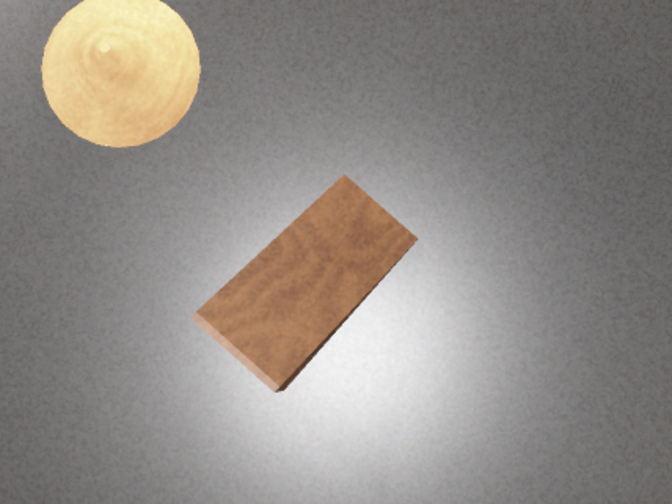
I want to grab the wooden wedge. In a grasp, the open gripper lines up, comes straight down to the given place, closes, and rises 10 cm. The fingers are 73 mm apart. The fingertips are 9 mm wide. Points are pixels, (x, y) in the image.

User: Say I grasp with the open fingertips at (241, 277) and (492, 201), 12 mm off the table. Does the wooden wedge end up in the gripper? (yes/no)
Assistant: no
